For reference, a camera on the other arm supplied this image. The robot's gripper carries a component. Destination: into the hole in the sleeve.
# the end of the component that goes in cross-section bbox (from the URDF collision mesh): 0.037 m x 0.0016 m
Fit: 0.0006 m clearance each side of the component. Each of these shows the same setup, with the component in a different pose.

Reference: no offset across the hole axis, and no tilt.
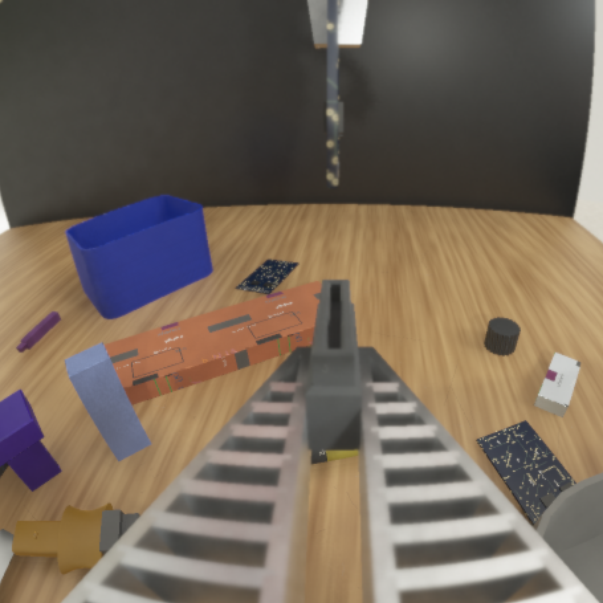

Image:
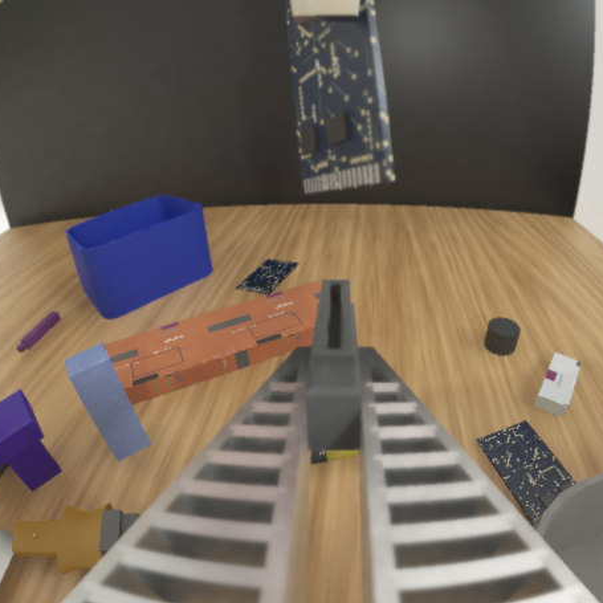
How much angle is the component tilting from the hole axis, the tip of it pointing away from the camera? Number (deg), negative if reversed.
-6
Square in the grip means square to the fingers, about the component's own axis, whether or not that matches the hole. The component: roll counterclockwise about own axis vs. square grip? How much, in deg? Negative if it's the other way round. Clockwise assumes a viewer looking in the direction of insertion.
30
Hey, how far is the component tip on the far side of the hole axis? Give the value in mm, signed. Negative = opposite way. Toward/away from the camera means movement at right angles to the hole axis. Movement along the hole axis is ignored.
2.7
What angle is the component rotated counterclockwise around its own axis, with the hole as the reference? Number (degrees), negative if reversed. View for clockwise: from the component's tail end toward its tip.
30
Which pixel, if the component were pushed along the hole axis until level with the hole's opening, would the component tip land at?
(340, 303)

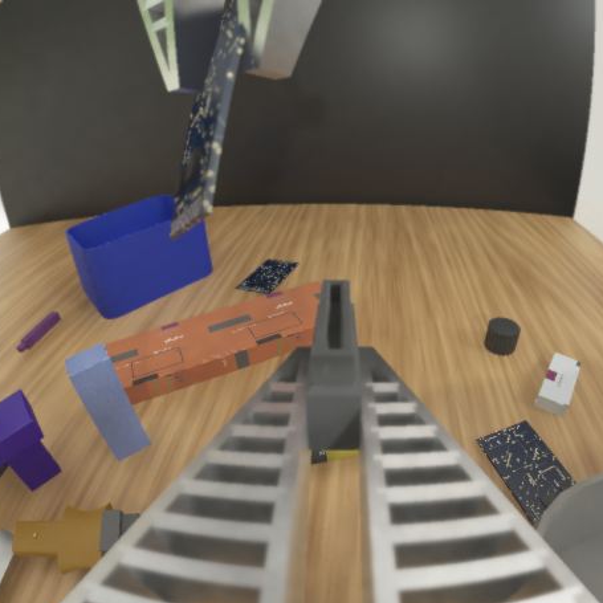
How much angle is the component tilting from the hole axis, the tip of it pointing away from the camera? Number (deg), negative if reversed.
-21
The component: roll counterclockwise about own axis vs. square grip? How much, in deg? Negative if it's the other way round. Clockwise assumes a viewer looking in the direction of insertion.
-33
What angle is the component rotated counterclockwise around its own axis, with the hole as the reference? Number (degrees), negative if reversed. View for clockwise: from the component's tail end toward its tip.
33
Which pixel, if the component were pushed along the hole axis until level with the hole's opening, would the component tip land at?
(196, 317)

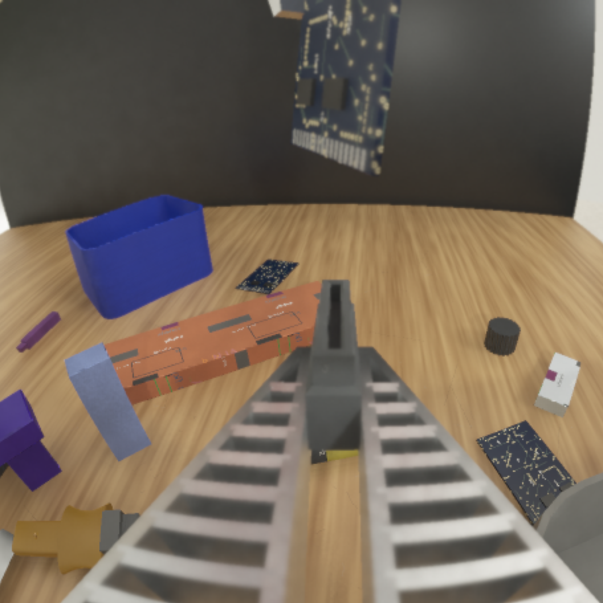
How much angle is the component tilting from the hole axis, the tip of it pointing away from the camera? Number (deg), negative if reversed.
9
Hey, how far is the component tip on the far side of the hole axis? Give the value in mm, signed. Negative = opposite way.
-3.1
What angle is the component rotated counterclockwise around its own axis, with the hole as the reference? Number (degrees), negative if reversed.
28
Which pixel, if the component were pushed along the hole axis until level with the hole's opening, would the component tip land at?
(327, 313)

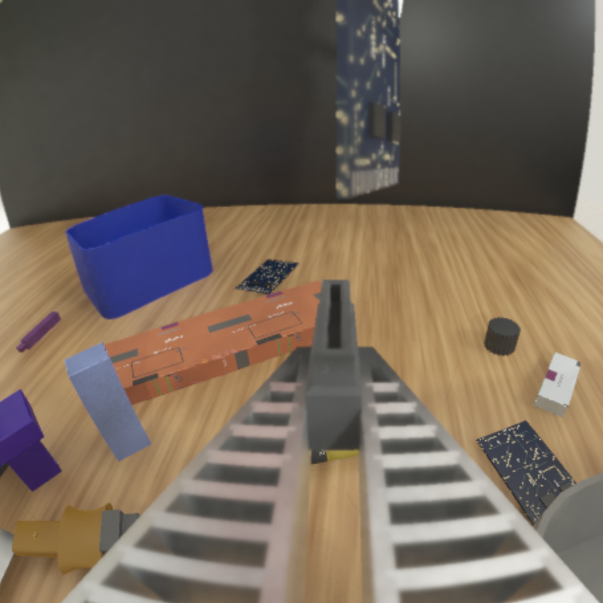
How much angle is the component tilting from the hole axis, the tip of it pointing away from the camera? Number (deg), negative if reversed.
0
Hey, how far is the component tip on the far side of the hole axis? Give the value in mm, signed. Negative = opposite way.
-8.0
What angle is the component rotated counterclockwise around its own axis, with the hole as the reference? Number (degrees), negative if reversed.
-20
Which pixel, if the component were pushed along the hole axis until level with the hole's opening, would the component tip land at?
(371, 322)

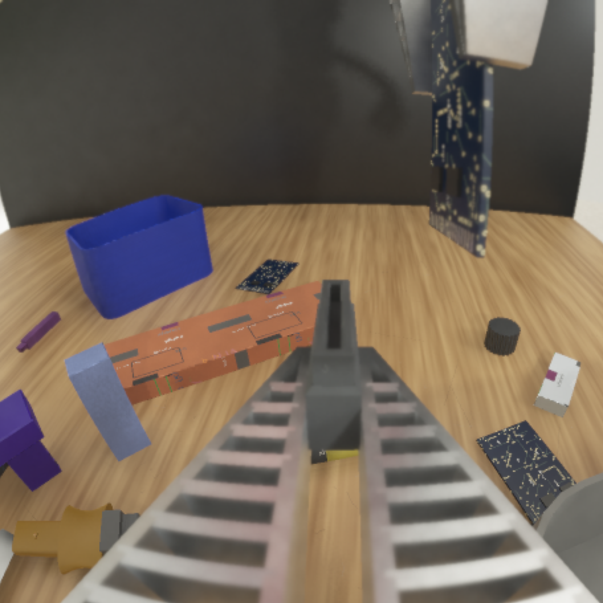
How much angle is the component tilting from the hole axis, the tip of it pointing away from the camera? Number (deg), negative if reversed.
-1
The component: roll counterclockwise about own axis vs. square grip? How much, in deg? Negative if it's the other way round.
0
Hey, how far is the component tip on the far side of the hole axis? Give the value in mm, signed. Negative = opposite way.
4.2
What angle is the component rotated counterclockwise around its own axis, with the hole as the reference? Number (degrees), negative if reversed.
1
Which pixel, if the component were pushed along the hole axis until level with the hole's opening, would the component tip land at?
(444, 307)
